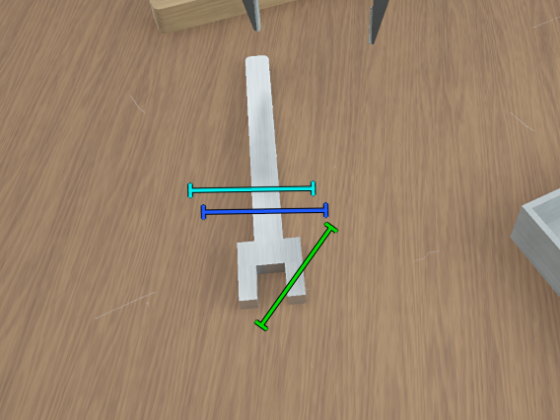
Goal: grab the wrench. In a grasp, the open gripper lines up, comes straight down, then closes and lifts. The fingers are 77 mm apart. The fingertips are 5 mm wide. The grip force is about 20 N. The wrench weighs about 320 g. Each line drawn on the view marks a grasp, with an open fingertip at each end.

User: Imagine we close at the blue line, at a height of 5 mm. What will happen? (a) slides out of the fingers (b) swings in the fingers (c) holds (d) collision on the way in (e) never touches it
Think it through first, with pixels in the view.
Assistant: Open fingertips: (203, 212) and (325, 210)
Way in: clear.
The fingers overlap it by 5 mm from their tips.
Width at the pads: 17 mm
Once gripped, the pads press on it about 5° from head-on.
Weight: about 320 g
Center of mass: (264, 175), 29 mm horizontally from the middle of where it's gripped
The pads can hold that.
Answer: c
